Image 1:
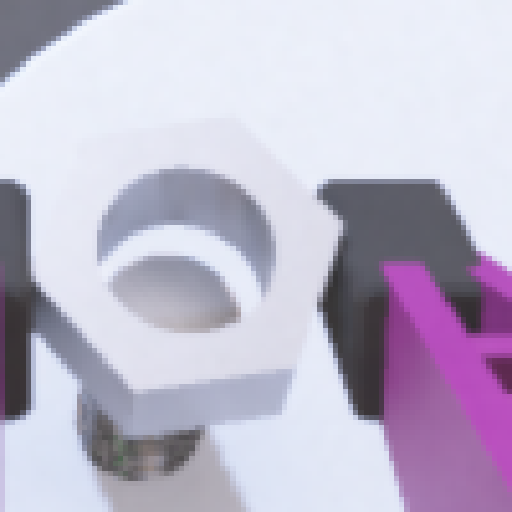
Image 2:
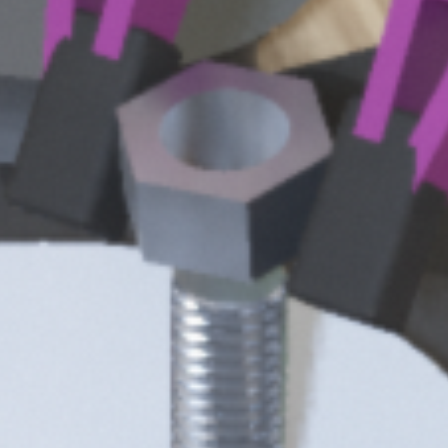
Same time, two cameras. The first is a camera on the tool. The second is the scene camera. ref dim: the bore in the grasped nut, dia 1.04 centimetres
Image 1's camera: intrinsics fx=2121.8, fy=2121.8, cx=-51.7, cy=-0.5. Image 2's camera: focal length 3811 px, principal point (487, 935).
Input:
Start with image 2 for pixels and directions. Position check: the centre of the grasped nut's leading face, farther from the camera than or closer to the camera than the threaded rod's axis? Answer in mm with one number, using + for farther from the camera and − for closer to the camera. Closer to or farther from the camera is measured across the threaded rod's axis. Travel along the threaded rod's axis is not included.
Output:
+0.1
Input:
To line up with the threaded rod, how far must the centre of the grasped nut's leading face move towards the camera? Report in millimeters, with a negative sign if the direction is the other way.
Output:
+0.1
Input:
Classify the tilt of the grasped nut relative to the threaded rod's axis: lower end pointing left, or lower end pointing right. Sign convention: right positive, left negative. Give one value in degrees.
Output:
+3
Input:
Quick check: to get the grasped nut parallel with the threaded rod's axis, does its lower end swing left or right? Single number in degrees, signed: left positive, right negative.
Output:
+3
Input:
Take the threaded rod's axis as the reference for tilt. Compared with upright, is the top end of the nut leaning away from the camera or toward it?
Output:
toward
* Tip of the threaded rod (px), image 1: (168, 324)
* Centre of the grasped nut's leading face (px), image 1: (176, 303)
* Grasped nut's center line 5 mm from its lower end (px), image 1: (182, 272)
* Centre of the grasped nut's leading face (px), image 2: (229, 213)
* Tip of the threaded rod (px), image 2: (229, 273)
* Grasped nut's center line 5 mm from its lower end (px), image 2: (226, 164)
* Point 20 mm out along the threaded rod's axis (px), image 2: (231, 58)
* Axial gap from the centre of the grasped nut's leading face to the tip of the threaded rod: 5.7 mm
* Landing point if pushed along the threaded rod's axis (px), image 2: (229, 272)
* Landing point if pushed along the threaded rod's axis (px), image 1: (169, 325)
